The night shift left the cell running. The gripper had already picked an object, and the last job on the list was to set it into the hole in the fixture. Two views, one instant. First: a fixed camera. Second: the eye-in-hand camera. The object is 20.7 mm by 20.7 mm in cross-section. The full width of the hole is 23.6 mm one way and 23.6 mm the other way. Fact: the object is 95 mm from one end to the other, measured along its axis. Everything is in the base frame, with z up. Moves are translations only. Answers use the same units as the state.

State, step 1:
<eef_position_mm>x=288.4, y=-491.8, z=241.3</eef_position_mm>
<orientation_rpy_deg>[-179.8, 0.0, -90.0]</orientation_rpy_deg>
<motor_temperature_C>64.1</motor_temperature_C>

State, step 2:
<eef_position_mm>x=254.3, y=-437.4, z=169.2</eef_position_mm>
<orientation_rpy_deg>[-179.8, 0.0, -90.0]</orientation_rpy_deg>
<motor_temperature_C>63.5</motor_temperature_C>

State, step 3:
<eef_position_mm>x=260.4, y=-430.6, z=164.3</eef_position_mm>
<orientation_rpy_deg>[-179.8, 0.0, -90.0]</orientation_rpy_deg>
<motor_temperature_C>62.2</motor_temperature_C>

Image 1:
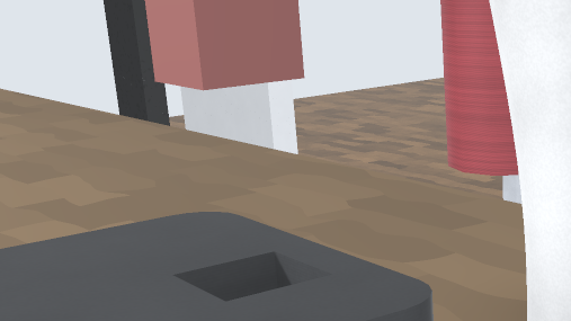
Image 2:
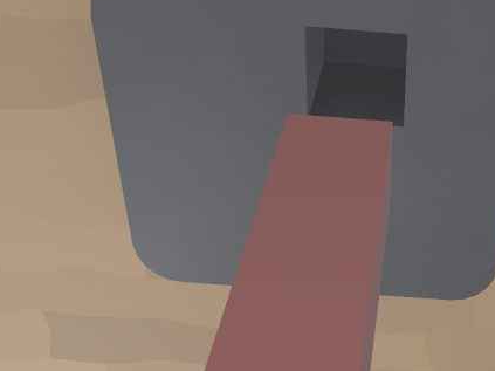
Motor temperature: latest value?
62.2 C
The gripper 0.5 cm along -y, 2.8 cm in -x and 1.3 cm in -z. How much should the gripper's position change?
x=-28.0, y=-5.0, z=-13.0
